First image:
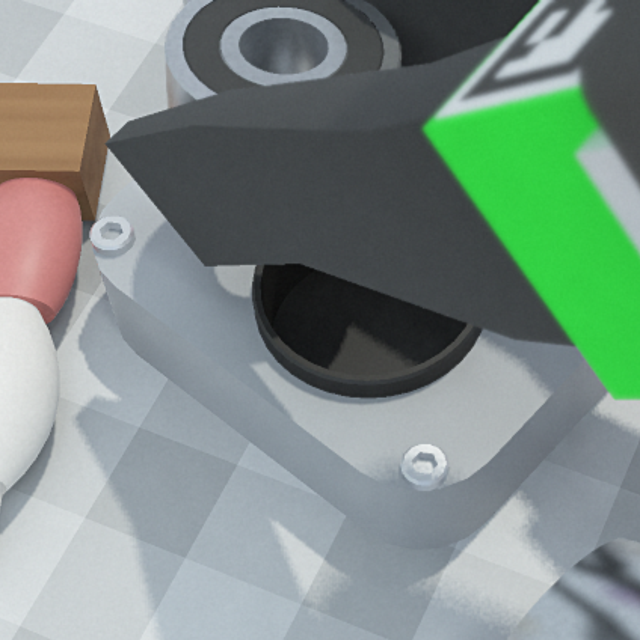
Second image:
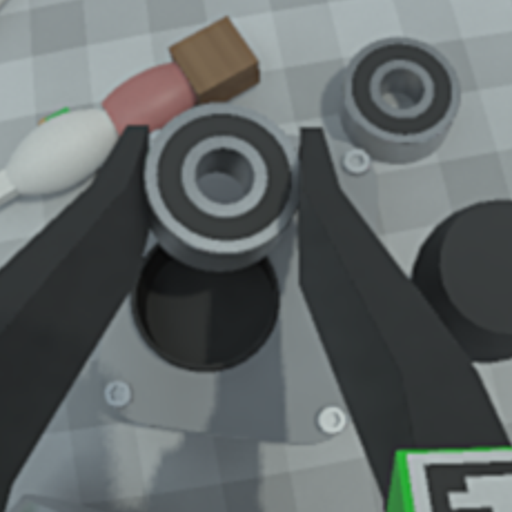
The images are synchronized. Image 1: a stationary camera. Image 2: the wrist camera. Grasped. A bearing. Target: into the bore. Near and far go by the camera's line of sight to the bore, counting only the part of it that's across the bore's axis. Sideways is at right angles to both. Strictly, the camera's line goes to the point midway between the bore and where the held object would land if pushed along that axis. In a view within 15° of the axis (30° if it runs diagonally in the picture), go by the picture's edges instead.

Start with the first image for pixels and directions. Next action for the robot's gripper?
Tilt the bearing's top 7° left and 8° closer to the camera, pivoting on its lower end. Move the bearing 9.3 mm right and 13.2 mm closer to the camera. Then slide it straight in.
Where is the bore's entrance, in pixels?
(369, 282)
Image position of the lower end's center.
(281, 130)
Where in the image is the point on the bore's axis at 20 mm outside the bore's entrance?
(362, 188)
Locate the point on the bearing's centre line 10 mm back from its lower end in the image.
(283, 69)
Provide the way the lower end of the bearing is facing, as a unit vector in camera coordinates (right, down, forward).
[-0.08, 0.63, 0.77]
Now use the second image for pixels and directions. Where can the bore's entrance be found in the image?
(204, 295)
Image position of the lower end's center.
(217, 199)
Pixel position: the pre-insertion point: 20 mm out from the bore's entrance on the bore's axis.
(193, 273)
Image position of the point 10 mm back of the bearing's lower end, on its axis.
(222, 182)
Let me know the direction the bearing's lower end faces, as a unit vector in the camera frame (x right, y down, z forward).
[-0.17, 0.34, 0.93]
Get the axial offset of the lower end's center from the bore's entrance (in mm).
16.9 mm
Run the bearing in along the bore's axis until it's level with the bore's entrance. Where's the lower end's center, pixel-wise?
(224, 224)
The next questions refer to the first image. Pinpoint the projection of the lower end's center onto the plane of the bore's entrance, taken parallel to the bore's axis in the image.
(293, 211)
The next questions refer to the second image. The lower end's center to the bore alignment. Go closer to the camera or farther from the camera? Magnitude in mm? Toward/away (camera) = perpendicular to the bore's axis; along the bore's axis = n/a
Closer, 13.2 mm
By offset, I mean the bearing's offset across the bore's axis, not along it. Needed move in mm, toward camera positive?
13.2 mm
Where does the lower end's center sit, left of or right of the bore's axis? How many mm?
Right, 9.3 mm
